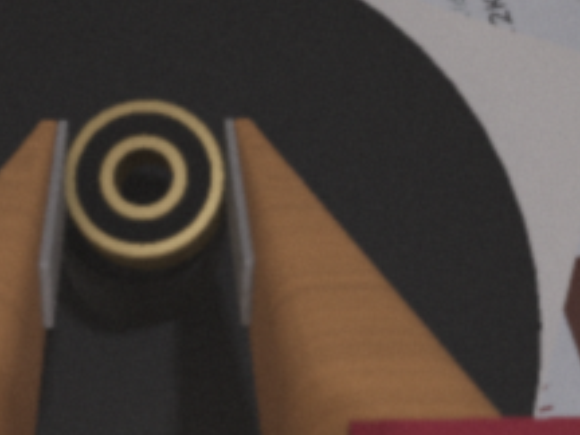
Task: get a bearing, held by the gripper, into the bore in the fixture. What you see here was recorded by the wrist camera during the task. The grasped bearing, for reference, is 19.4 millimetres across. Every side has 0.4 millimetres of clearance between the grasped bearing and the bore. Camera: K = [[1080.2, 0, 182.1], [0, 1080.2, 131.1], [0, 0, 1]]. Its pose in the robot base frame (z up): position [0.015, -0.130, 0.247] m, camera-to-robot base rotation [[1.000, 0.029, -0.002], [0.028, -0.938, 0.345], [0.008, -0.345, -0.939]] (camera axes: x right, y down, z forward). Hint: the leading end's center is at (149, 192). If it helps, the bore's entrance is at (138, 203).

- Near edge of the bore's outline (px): (144, 276)
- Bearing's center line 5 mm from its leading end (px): (145, 182)
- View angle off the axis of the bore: 16°
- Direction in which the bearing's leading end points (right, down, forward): [0.07, 0.30, 0.95]
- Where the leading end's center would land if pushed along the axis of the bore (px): (151, 218)
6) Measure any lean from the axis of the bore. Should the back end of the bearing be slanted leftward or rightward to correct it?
It should be slanted rightward.
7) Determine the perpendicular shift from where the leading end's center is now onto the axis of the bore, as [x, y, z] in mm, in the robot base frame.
[-1.8, 2.0, 0.0]
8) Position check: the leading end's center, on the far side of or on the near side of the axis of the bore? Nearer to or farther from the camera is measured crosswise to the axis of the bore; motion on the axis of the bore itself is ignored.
Near side
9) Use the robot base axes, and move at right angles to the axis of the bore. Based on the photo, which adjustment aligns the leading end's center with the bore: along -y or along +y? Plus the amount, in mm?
+y, 2.0 mm
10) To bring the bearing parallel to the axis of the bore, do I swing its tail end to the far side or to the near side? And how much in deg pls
Far side, 2°
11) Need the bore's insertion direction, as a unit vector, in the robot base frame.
[0.00, 0.00, -1.00]
